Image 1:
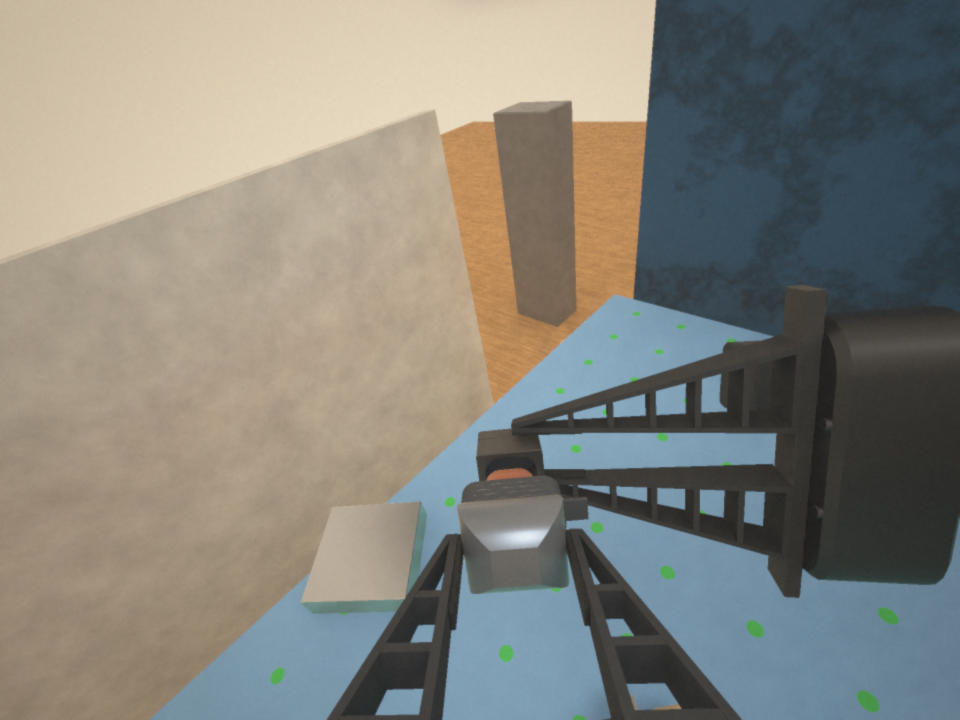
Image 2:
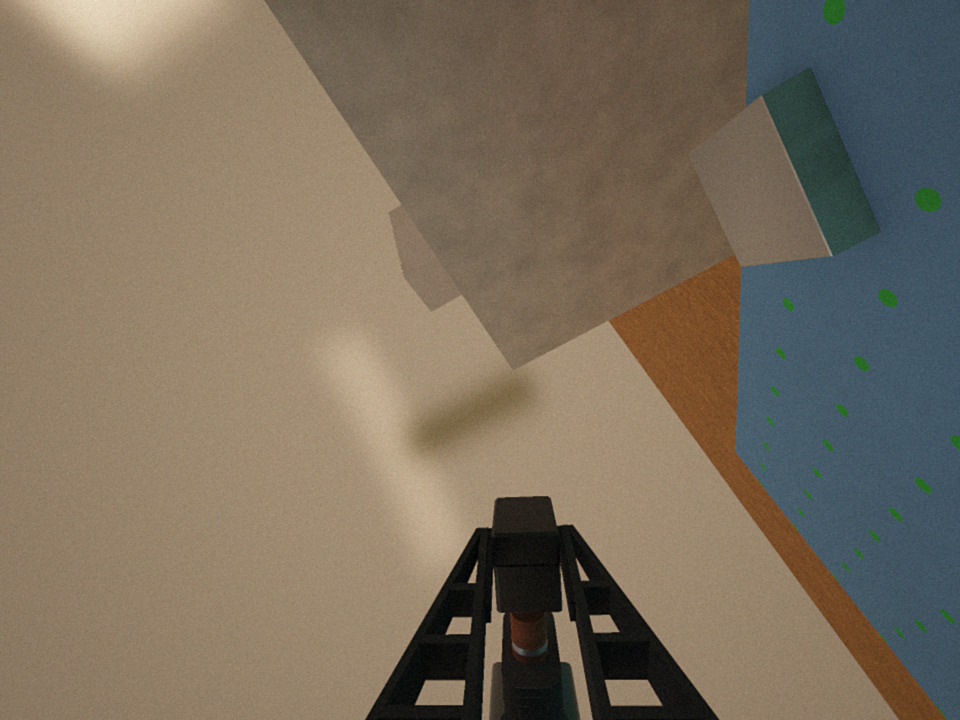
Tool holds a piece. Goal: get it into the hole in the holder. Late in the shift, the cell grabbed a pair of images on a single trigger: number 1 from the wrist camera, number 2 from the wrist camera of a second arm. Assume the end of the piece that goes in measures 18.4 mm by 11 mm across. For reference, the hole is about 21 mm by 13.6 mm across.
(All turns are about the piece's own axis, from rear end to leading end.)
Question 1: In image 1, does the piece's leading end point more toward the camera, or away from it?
Away
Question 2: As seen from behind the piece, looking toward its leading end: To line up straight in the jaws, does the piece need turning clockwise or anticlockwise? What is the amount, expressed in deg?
Clockwise, 3°
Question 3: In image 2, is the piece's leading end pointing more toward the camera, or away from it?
Toward
